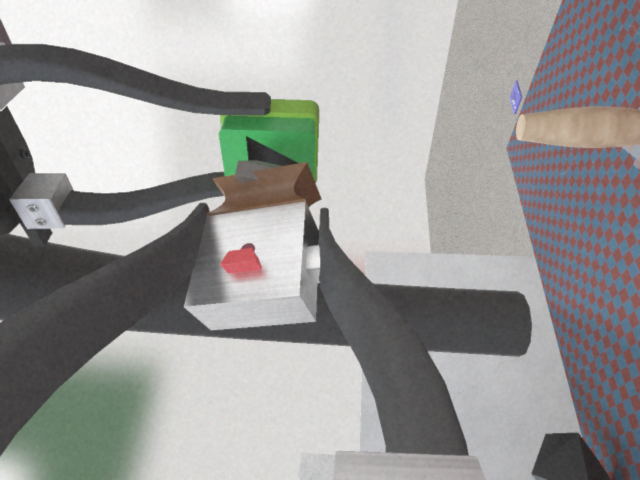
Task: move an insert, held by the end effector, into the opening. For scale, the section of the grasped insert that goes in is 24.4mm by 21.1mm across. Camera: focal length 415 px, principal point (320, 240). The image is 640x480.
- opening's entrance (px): (268, 167)
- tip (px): (271, 169)
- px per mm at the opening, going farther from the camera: 2.1
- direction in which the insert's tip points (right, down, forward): [0.03, -0.82, 0.58]
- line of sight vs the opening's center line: 35°
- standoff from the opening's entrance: 10.1 mm
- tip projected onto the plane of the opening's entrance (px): (273, 154)
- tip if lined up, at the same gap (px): (266, 182)
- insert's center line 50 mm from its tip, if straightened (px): (256, 270)
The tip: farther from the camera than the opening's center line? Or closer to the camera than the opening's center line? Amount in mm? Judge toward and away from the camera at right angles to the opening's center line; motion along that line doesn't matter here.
closer, 5.9 mm
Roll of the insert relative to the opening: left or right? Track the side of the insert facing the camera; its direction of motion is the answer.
left
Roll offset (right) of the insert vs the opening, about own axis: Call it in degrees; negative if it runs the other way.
-17
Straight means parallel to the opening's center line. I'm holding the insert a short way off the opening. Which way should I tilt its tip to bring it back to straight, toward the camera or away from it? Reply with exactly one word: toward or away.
away
